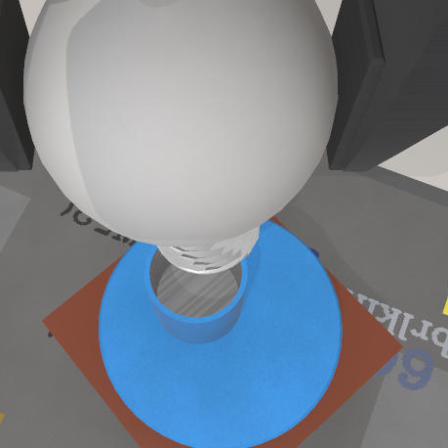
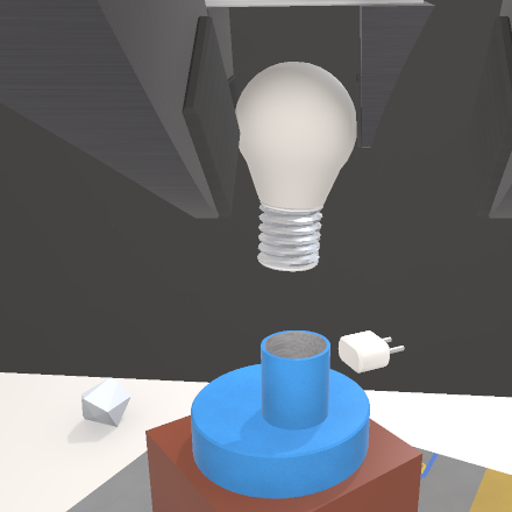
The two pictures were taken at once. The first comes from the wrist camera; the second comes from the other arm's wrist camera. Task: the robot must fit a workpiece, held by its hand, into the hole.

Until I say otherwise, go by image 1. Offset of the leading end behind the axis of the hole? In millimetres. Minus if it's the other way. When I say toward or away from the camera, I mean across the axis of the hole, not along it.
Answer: +0.1
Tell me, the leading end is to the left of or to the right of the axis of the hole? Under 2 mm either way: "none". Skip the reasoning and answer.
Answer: right
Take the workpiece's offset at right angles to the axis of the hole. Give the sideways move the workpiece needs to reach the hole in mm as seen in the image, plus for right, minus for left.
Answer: -3.3 mm
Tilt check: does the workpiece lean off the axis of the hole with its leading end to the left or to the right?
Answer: right
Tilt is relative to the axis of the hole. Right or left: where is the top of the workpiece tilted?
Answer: left
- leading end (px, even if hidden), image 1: [205, 224]
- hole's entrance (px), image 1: [195, 272]
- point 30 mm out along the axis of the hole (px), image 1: [192, 237]
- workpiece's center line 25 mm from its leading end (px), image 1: [196, 178]
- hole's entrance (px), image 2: [295, 344]
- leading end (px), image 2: [288, 261]
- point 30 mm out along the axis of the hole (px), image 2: [296, 280]
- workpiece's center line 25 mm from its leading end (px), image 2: [291, 203]
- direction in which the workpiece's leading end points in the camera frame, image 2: [-0.09, 0.93, 0.34]
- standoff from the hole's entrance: 38.1 mm
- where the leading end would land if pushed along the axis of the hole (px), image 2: [288, 344]
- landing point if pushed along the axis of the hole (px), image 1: [206, 270]
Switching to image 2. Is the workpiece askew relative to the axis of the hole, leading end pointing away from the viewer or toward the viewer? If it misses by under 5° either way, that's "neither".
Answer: neither
